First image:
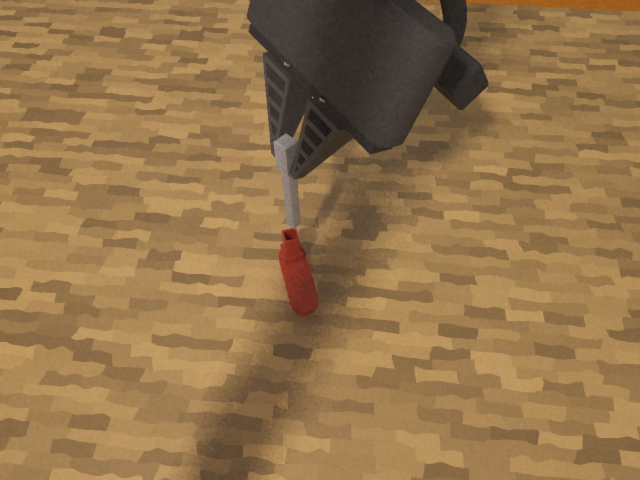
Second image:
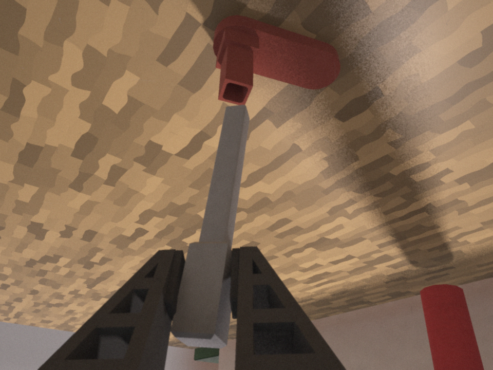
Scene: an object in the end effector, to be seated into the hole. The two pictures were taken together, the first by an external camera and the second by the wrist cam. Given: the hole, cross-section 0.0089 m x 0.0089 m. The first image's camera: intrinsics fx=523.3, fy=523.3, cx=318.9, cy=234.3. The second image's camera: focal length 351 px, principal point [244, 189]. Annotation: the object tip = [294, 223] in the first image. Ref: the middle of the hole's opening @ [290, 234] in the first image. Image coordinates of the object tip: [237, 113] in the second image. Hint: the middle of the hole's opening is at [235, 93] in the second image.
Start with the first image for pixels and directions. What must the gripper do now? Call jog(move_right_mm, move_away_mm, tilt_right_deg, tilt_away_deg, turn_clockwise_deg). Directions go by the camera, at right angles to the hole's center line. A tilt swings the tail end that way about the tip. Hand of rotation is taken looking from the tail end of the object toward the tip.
jog(-3.4, 0.0, 1, -5, 31)
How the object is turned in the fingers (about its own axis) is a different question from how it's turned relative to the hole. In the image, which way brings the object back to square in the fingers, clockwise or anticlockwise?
clockwise
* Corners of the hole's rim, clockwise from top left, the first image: [283, 231], [294, 228], [297, 238], [285, 240]
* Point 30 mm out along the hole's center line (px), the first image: [288, 211]
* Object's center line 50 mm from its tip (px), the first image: [289, 175]
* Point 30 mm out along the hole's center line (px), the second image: [232, 150]
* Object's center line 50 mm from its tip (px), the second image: [217, 232]
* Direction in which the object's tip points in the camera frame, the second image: [0.11, -0.81, 0.58]
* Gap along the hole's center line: 14.7 mm
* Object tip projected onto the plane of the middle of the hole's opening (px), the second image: [238, 87]
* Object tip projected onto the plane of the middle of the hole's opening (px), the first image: [294, 234]
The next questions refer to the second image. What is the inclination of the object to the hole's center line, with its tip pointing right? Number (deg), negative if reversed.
5.1
